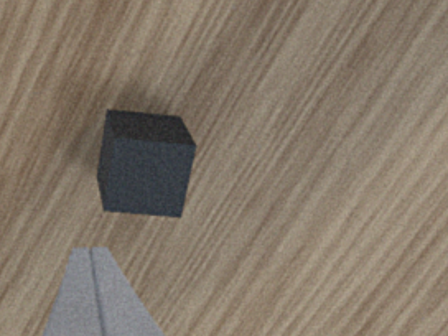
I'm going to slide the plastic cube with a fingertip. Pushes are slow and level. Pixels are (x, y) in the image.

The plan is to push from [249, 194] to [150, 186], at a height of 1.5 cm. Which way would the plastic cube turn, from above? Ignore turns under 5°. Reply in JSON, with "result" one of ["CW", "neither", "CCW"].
{"result": "CW"}
